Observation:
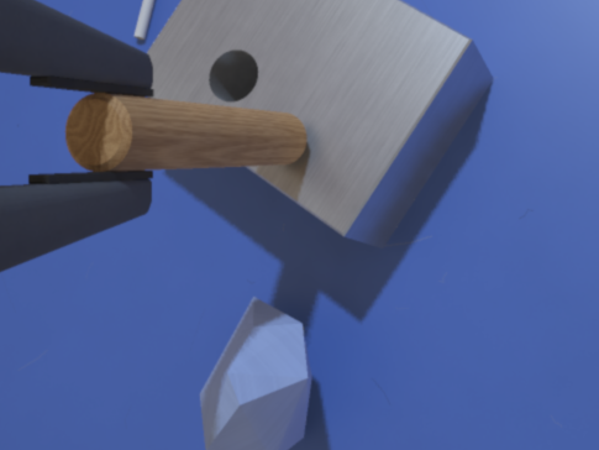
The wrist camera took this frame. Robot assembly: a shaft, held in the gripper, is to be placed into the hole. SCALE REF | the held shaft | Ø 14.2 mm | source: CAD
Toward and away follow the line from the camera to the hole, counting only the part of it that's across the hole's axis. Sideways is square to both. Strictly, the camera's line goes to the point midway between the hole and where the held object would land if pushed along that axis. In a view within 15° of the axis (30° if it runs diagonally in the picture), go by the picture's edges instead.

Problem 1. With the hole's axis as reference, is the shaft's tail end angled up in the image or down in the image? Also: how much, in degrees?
Down, 10°

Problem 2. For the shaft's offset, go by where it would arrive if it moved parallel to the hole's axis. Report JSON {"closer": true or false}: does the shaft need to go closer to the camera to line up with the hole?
{"closer": false}

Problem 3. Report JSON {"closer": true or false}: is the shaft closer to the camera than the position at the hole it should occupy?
{"closer": true}
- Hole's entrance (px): (233, 75)
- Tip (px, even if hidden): (284, 138)
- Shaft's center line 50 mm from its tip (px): (191, 135)
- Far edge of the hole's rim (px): (213, 64)
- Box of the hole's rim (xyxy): [209, 49, 258, 101]
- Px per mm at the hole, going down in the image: 3.5
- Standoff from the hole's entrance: 4 mm
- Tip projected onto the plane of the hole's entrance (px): (289, 141)
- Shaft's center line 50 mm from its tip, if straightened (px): (197, 91)
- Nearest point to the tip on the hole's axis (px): (227, 72)
